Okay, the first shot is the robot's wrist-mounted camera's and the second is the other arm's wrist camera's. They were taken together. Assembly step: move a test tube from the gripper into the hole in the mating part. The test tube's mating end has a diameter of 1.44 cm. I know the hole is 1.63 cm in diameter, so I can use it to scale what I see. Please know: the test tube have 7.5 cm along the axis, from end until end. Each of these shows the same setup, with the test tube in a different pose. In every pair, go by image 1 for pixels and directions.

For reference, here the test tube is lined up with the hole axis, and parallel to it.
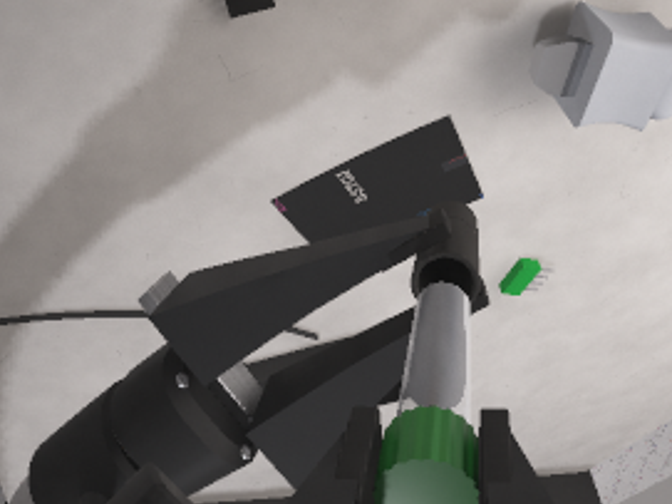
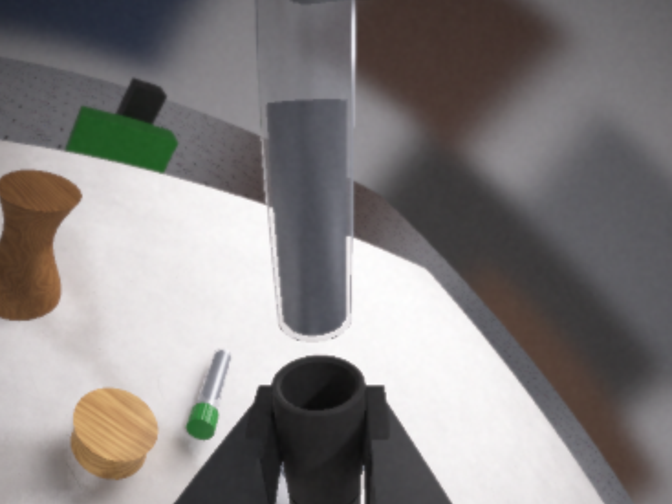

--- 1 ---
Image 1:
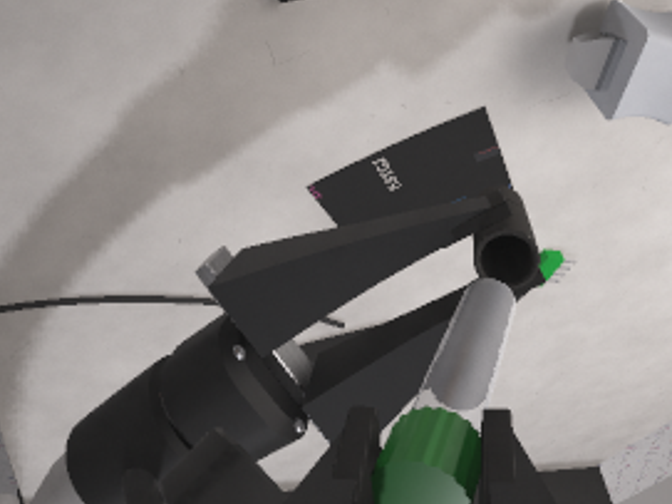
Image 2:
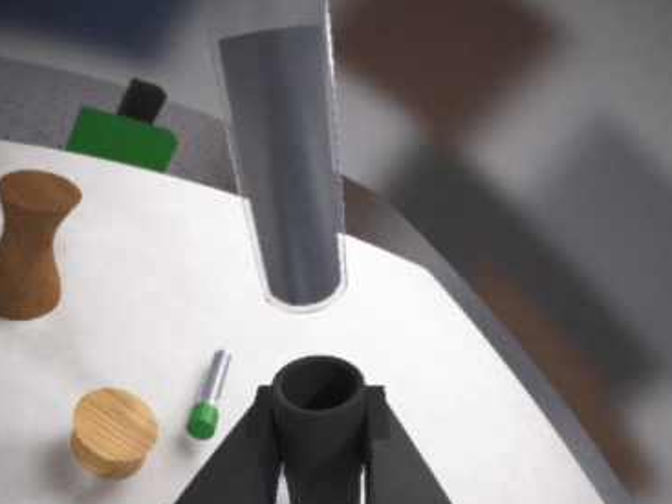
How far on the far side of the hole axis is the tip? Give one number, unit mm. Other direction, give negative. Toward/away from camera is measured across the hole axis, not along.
1
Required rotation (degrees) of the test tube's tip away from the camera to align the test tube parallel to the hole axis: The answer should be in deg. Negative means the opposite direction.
0
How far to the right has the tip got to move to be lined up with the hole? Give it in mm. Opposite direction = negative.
6
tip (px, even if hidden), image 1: (489, 301)
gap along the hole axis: 25 mm

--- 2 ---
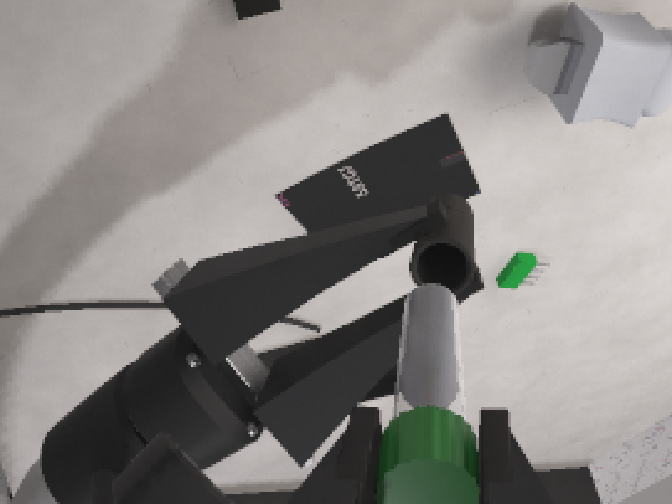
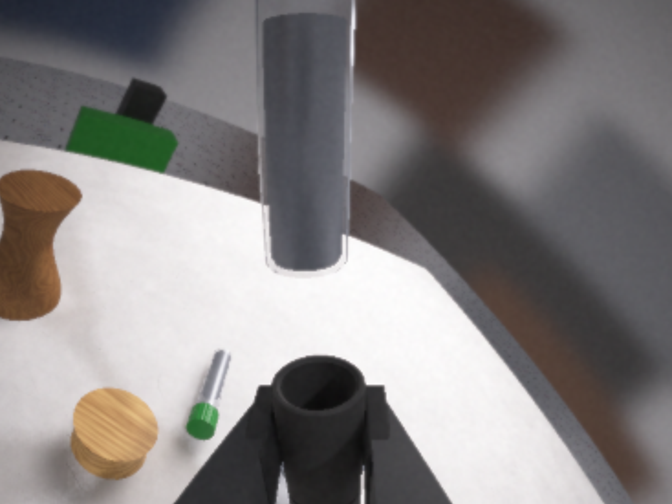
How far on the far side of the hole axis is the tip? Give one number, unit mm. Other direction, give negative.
0
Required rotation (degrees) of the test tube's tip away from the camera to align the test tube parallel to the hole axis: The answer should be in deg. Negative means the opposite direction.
-1
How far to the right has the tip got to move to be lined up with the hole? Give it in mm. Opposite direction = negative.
2
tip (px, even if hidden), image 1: (431, 305)
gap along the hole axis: 28 mm

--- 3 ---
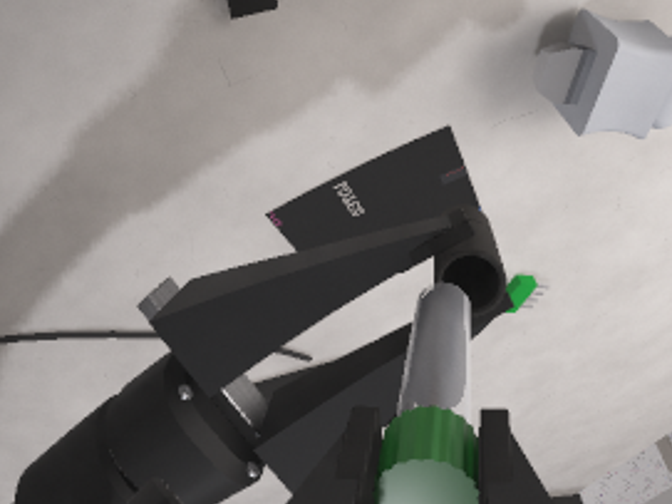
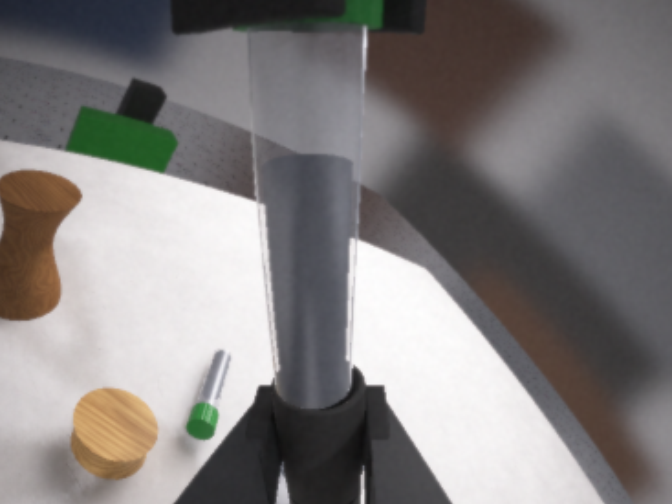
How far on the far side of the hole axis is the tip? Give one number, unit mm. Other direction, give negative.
3
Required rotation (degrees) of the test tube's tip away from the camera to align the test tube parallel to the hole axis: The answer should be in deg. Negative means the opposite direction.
3
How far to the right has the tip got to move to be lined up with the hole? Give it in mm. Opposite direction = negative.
8
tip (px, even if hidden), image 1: (443, 304)
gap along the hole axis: 6 mm

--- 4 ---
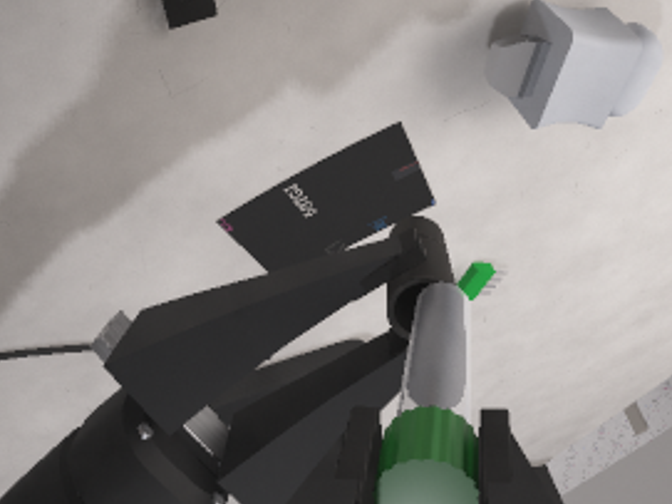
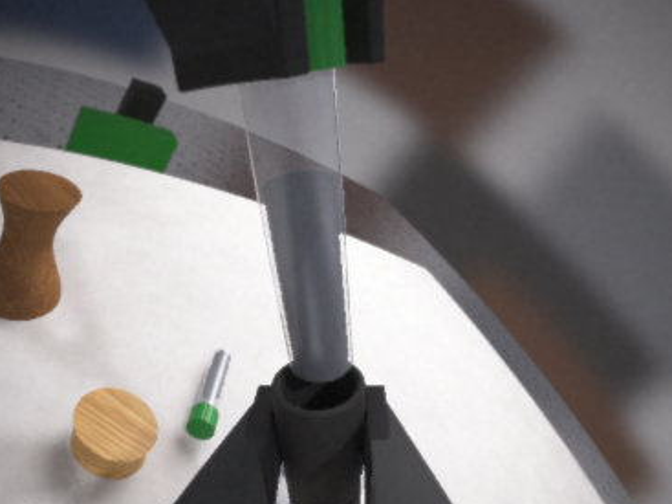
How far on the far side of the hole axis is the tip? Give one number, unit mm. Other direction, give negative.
-1
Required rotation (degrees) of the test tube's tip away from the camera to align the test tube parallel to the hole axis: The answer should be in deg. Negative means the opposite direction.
-1
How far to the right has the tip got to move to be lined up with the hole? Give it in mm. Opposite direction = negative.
-5
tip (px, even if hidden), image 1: (443, 304)
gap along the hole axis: 1 mm
